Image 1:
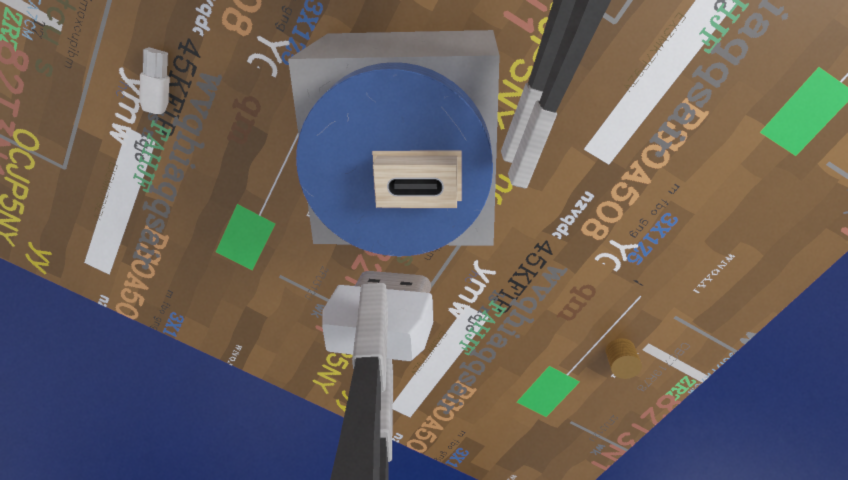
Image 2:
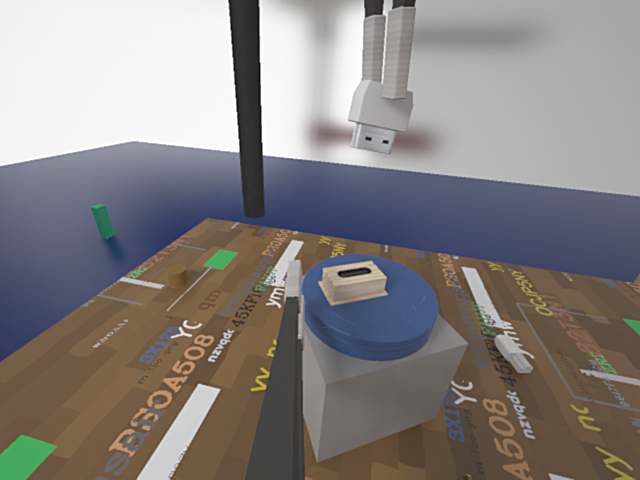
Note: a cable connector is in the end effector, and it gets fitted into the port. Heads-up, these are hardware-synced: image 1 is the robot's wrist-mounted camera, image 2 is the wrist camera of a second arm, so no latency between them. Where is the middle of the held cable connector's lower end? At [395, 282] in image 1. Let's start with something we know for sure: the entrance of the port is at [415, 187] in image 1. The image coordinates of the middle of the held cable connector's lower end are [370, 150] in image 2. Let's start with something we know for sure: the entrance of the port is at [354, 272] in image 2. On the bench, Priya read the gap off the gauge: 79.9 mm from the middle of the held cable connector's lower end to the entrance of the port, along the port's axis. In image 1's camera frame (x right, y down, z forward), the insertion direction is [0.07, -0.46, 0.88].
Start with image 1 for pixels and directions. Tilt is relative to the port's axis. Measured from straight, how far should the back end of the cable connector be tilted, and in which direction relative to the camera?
4°, toward the camera
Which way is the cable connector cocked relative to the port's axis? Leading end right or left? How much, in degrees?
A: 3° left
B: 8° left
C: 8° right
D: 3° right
C
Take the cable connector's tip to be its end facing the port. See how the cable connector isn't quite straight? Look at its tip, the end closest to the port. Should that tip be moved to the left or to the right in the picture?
Left
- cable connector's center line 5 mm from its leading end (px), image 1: [391, 290]
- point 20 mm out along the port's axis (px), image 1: [411, 205]
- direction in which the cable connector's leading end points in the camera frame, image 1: [0.22, -0.49, 0.84]
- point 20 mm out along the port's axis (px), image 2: [358, 246]
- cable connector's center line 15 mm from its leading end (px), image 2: [378, 120]
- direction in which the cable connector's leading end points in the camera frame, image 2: [-0.19, 0.90, 0.39]
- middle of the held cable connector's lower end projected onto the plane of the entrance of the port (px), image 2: [353, 271]
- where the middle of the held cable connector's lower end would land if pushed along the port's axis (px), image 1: [416, 188]
